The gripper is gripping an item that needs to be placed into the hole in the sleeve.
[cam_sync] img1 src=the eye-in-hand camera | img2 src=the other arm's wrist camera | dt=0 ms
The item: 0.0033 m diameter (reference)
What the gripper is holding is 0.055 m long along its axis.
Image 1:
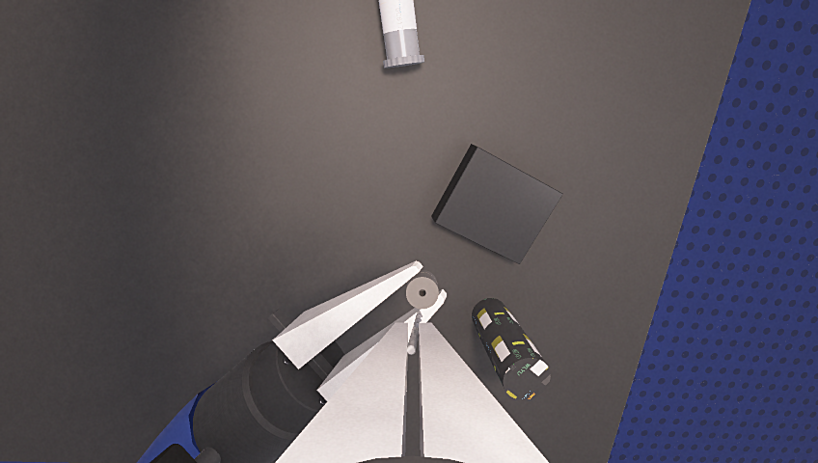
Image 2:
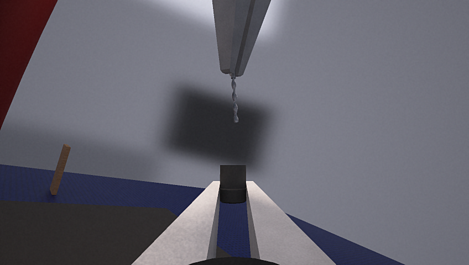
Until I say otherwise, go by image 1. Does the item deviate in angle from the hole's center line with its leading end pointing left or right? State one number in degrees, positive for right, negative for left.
3
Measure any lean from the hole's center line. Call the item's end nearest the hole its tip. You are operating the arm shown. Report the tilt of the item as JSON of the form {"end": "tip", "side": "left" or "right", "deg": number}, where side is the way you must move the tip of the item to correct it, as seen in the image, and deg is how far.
{"end": "tip", "side": "left", "deg": 3}
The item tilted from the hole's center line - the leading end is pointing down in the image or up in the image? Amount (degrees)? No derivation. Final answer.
down, 2 degrees
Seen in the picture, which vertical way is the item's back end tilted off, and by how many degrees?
Up, 2°
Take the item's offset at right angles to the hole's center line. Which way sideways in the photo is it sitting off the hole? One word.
left
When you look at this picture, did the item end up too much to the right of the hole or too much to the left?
left
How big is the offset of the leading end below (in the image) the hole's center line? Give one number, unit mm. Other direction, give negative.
3.8
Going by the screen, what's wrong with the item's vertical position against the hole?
It's low
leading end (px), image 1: [419, 314]
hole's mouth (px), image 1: [422, 293]
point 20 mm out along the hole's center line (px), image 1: [422, 301]
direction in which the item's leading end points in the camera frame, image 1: [0.08, -0.04, 1.00]
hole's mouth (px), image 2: [233, 165]
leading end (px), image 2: [236, 122]
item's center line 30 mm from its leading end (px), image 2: [233, 79]
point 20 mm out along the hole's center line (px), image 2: [232, 135]
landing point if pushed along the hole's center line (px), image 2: [236, 165]
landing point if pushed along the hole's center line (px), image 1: [420, 300]
